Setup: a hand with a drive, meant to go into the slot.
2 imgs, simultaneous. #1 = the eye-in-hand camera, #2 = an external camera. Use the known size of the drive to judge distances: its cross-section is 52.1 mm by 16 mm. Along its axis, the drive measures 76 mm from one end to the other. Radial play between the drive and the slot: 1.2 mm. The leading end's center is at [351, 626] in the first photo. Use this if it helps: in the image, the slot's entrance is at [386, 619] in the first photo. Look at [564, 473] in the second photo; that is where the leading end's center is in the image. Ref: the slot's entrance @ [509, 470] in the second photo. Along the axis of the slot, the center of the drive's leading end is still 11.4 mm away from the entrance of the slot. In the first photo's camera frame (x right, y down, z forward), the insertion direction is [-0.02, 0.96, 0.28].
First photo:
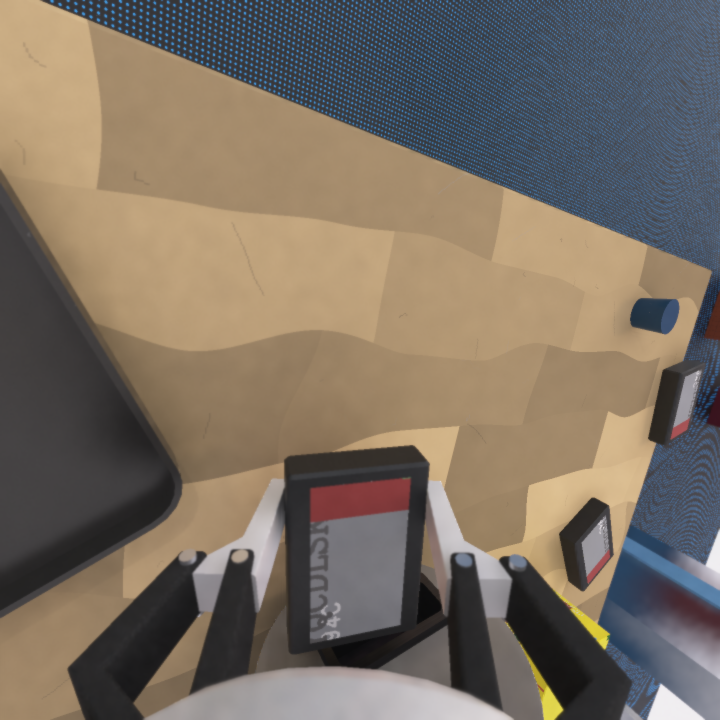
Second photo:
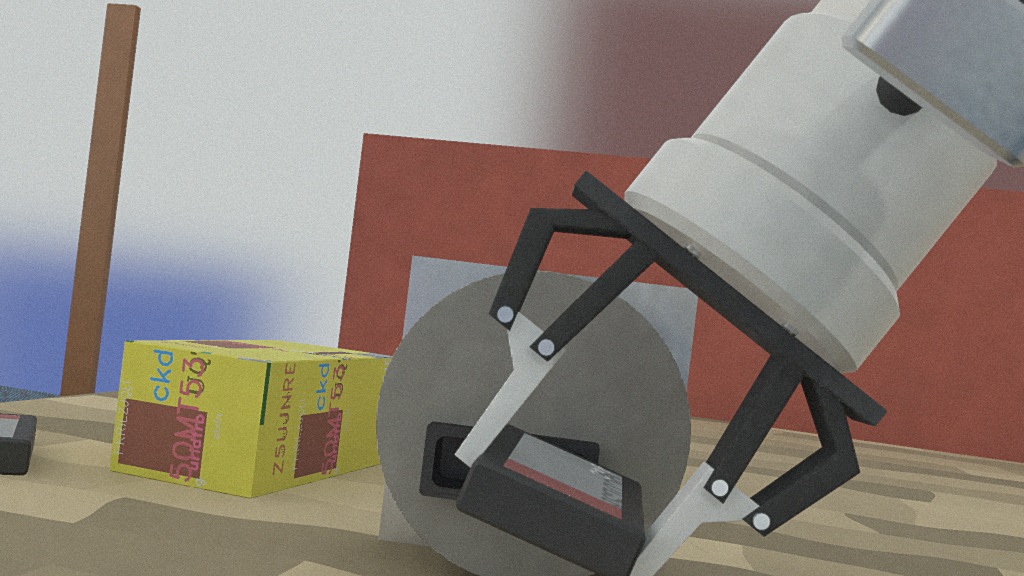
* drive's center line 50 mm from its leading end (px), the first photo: [355, 520]
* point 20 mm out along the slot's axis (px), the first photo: [387, 583]
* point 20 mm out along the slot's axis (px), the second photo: [505, 479]
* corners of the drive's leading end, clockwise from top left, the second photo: [506, 426], [638, 485], [622, 521], [491, 461]
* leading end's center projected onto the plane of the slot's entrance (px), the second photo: [565, 468]
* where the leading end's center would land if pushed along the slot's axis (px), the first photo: [351, 646]

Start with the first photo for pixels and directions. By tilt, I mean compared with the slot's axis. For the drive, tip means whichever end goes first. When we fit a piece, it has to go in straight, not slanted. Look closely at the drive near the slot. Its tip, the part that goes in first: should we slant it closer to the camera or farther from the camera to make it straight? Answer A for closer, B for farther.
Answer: B

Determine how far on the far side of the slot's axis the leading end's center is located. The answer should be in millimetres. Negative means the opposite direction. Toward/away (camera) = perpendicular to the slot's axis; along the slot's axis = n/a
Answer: -14

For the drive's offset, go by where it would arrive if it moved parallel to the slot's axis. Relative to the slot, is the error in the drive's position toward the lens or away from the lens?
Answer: Toward the lens

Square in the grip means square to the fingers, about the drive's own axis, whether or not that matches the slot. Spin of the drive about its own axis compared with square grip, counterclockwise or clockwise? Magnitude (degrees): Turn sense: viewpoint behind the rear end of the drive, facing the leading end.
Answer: counterclockwise, 15 degrees

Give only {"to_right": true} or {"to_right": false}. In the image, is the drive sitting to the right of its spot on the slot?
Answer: {"to_right": false}

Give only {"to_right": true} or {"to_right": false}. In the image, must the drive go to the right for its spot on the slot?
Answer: {"to_right": true}

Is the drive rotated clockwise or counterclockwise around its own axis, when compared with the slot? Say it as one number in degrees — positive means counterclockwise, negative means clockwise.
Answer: -17

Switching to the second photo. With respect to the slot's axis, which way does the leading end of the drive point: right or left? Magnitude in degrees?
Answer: right, 2 degrees

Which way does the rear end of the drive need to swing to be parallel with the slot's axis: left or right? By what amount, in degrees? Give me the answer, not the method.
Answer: right, 2 degrees

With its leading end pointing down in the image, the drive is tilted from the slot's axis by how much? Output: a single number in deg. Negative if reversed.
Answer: -1
